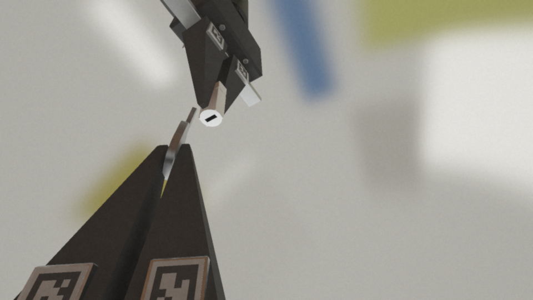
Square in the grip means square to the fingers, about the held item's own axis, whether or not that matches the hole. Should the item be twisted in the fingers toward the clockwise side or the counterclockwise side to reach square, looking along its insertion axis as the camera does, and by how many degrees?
the counterclockwise side, 24 degrees
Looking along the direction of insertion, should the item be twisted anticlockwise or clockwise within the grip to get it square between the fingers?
anticlockwise
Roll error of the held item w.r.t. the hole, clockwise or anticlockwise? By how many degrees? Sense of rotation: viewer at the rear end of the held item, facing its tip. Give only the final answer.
Anticlockwise, 38 degrees
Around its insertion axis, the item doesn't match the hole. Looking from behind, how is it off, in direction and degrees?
Counter-clockwise by 38°
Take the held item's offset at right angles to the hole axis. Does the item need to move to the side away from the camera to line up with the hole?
Yes
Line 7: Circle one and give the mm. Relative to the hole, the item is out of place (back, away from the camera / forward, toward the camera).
Forward, toward the camera, 6.4 mm
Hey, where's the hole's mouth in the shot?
(210, 118)
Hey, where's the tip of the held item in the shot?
(194, 109)
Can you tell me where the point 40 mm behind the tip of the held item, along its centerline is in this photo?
(172, 157)
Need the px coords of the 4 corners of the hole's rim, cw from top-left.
(204, 119), (214, 114), (217, 117), (207, 122)
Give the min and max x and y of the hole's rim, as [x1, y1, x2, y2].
[204, 114, 217, 122]
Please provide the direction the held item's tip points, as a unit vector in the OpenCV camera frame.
[0.05, -0.68, 0.73]
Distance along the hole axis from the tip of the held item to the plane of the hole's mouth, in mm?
3.0 mm
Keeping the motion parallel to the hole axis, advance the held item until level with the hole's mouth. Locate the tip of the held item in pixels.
(195, 106)
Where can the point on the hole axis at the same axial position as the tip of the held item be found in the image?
(210, 121)
